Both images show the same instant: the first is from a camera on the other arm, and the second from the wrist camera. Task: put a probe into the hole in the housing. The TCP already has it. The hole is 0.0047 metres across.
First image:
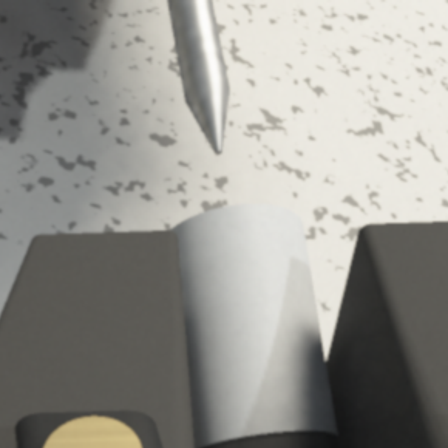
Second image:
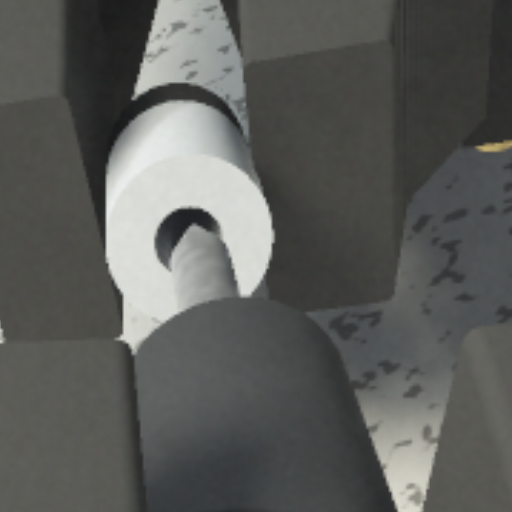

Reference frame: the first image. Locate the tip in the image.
[218, 152]
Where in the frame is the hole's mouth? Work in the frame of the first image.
[229, 240]
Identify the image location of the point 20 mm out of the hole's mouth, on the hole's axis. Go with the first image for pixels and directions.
[198, 20]
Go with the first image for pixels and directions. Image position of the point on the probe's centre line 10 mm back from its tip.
[198, 48]
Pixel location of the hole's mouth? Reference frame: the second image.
[188, 242]
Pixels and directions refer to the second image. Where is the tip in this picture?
[193, 228]
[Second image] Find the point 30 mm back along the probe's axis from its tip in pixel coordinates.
[244, 463]
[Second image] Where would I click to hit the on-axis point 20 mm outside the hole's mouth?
[204, 344]
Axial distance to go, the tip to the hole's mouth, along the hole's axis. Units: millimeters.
6.1 mm
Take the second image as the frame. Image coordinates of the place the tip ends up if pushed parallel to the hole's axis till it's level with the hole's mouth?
[189, 203]
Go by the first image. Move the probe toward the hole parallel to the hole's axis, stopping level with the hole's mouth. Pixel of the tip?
[228, 225]
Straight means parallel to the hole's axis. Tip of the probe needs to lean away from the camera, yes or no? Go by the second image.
Yes
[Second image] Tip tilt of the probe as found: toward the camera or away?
As found, the tip is tilted 5.4° toward the camera.
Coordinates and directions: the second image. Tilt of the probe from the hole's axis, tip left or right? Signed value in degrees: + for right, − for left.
-1.2
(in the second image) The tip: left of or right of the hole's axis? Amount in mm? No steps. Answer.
right, 0.4 mm
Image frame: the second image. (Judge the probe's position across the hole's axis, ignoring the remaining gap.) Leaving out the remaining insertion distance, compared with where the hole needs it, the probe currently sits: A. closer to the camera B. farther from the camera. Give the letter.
A
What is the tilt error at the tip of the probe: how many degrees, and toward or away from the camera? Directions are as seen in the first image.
5.1° toward the camera
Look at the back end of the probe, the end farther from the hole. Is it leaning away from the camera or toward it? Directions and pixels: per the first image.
Away
